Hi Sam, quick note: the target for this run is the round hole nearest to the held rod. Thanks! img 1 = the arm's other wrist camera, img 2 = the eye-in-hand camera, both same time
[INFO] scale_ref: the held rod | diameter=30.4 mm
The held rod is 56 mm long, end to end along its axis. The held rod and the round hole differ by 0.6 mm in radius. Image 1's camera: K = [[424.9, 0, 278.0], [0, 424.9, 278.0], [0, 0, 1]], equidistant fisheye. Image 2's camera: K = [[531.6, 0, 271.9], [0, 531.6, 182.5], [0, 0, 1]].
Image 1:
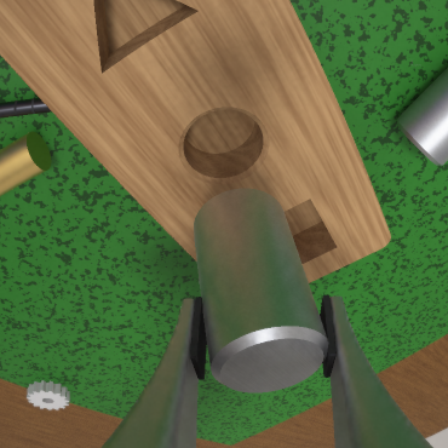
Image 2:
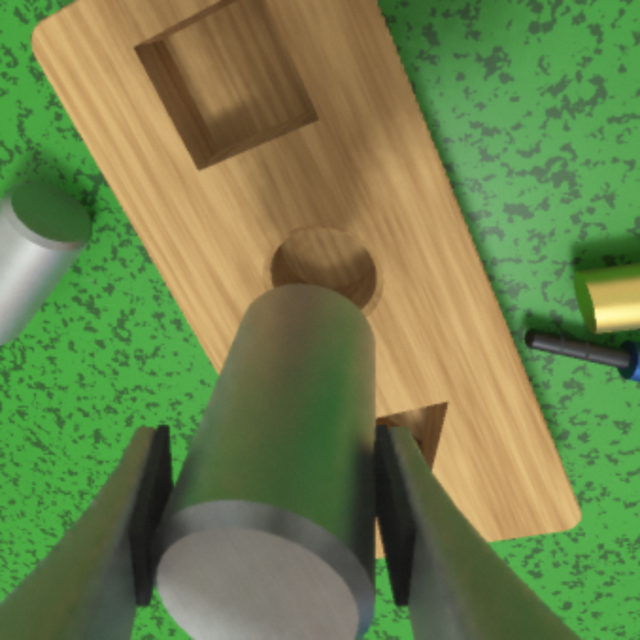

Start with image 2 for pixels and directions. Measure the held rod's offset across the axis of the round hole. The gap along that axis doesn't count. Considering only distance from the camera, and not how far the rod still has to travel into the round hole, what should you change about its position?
Move it farther from the camera
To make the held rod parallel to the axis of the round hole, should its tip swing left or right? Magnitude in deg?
0°
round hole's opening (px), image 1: (224, 147)
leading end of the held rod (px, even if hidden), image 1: (238, 221)
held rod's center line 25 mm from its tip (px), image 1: (251, 277)
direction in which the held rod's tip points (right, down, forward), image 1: [-0.21, -0.74, 0.64]
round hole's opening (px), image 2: (322, 279)
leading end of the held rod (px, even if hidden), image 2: (307, 338)
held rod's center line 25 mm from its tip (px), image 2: (290, 422)
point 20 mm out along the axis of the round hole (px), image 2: (314, 318)
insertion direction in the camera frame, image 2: [0.18, -0.34, 0.92]
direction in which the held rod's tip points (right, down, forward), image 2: [0.18, -0.34, 0.92]
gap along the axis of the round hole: 37.1 mm
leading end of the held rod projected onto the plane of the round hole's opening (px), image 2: (322, 260)
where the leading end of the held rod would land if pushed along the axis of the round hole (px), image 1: (225, 161)
